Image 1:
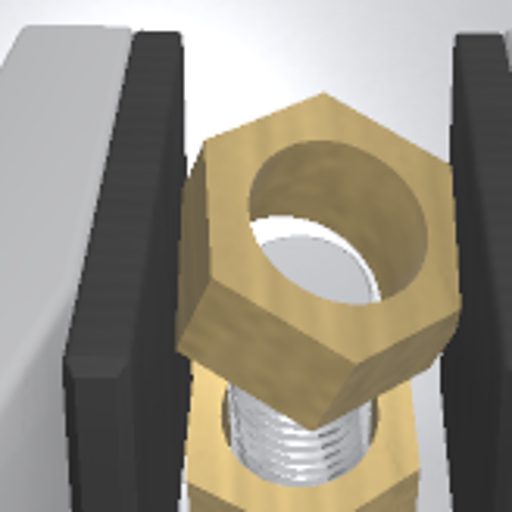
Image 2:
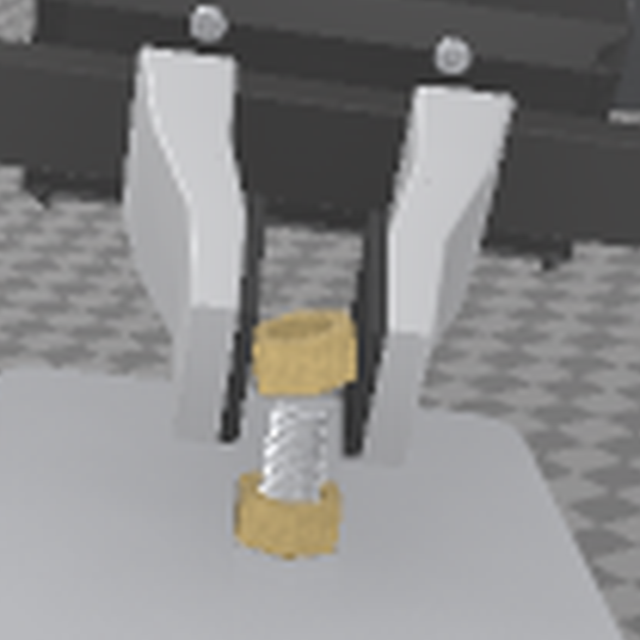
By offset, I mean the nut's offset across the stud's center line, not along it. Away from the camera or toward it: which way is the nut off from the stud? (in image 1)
toward
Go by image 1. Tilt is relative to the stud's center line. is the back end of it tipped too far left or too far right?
right
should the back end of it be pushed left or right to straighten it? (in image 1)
left
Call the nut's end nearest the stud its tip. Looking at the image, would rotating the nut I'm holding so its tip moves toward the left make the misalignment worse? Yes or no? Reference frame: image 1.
Yes
